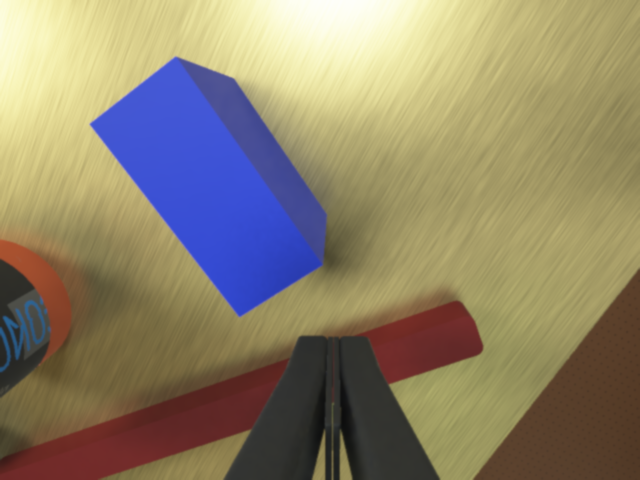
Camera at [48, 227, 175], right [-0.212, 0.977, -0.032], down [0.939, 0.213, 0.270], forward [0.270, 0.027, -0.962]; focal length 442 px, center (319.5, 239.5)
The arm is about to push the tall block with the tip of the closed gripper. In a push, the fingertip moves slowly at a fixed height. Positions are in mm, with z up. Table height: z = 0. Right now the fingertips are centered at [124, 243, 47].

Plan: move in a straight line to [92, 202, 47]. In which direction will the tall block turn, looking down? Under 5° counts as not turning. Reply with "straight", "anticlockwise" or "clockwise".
clockwise
